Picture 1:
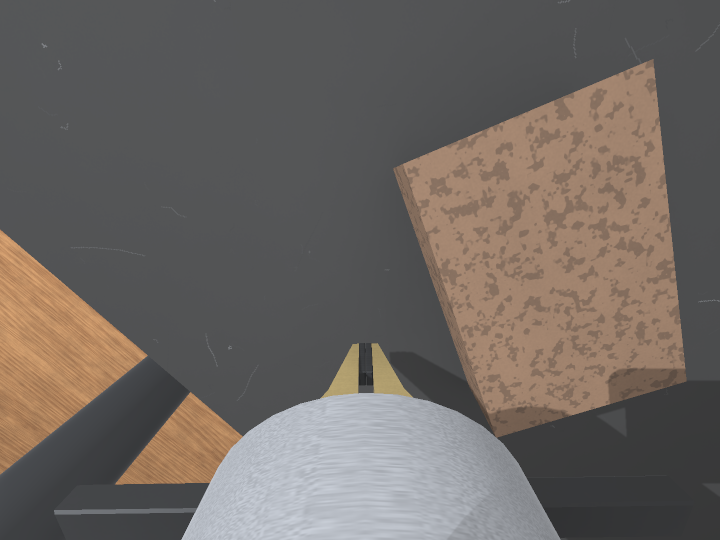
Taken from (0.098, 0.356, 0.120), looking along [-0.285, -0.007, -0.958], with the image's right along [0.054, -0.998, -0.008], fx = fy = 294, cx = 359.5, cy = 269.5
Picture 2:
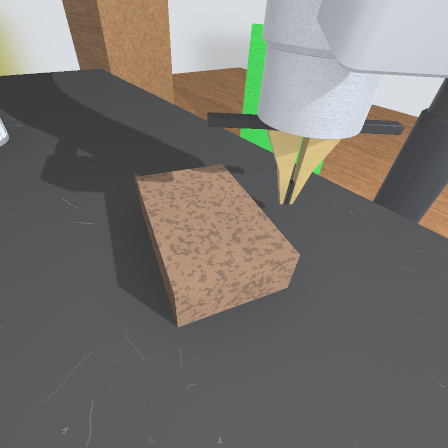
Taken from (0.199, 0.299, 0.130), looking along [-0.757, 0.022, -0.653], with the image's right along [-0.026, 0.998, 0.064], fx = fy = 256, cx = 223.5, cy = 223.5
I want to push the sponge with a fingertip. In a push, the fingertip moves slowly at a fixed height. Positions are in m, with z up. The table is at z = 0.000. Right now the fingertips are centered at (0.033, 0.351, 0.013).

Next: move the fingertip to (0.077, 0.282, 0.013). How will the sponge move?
It slides along with almost no turn.

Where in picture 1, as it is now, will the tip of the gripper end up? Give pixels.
(558, 253)

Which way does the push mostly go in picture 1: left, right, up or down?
right

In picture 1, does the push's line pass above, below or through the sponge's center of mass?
Through it
